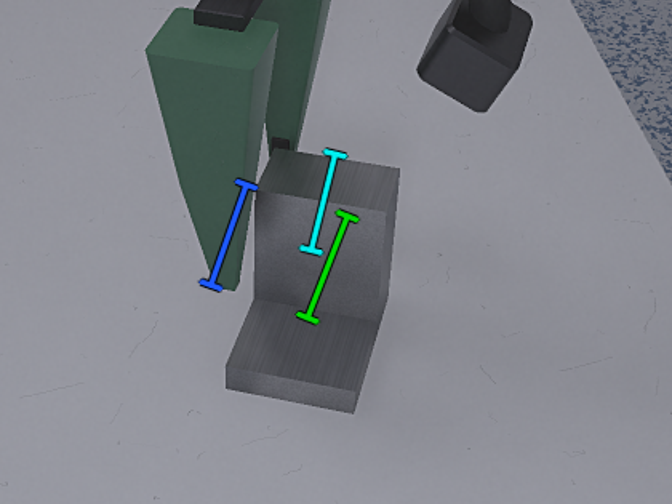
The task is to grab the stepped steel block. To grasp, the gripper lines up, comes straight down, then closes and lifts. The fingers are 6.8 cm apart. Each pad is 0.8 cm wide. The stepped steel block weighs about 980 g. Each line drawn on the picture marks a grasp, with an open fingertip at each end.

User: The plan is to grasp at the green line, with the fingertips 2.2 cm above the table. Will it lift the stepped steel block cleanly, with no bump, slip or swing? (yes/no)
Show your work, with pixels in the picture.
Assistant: Open fingertips: (307, 317) and (347, 216)
Way in: clear.
The fingers overlap it by 4.5 cm from their tips.
Width at the pads: 2.9 cm
Once gripped, the pads press on it head-on.
Weight: about 980 g
Center of mass: (320, 267), 0.7 cm horizontally from the middle of where it's gripped
The pads can hold that.
Answer: yes
